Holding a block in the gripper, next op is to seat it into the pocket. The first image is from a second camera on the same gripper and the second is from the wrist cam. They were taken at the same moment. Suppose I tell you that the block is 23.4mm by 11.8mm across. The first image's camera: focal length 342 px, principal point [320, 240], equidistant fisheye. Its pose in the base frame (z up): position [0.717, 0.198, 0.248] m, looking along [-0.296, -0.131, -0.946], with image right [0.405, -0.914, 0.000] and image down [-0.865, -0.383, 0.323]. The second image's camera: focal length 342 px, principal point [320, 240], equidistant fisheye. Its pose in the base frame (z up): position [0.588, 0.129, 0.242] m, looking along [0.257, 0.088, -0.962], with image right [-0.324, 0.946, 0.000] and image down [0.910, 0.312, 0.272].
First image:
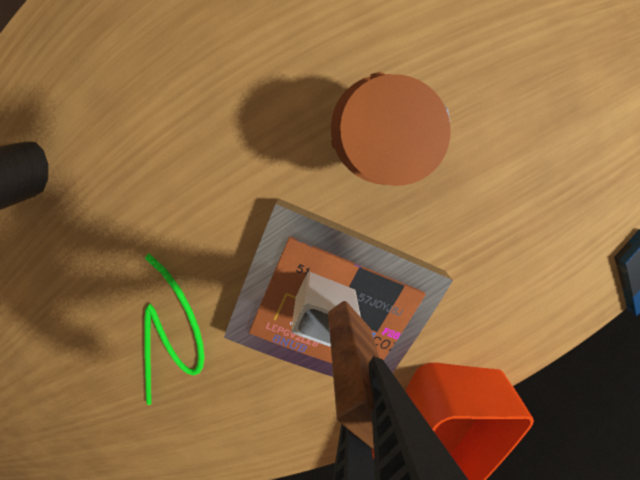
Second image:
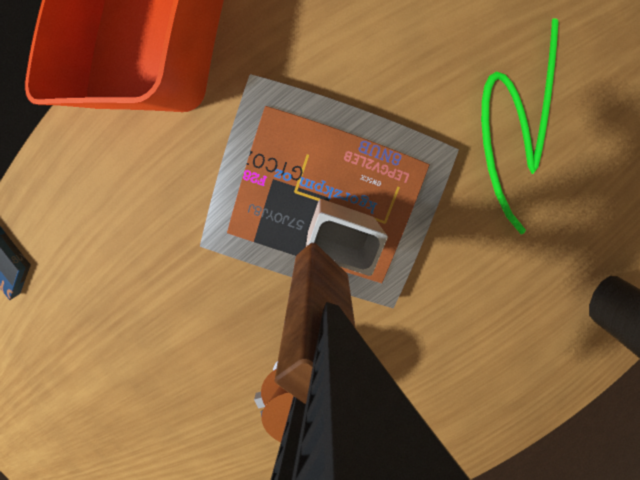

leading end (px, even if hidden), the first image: [349, 321]
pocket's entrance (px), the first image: [326, 328]
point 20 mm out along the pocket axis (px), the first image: [327, 351]
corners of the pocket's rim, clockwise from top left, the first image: [307, 306], [357, 325], [343, 348], [295, 331]
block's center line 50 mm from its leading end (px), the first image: [361, 381]
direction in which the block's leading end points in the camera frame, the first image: [-0.01, -0.24, 0.97]
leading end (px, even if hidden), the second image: [322, 266]
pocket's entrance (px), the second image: [346, 245]
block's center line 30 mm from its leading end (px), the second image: [322, 302]
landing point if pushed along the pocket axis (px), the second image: [322, 262]
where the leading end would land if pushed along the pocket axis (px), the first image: [349, 316]

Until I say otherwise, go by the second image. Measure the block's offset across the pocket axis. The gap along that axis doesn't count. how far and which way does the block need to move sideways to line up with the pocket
12 mm right

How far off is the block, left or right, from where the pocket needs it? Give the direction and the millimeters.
12 mm left

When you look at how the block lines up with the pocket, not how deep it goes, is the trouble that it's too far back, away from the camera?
Yes

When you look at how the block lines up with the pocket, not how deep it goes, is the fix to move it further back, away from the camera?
No

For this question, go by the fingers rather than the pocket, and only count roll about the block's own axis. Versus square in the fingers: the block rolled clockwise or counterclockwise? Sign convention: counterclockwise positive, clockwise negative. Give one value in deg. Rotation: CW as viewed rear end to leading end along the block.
-27

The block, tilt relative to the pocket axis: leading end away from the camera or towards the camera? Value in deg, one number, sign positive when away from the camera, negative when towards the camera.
-5

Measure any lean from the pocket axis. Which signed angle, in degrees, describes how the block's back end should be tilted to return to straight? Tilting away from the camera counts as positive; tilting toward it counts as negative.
-5°

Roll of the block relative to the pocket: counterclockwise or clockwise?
clockwise

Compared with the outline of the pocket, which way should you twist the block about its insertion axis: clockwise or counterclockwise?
Twist it counterclockwise.
